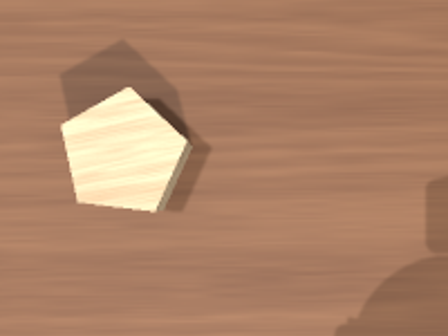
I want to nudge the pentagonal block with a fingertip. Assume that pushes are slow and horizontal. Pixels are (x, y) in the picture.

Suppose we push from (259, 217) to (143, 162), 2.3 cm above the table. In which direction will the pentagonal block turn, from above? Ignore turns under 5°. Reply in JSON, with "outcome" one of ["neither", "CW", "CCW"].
{"outcome": "neither"}
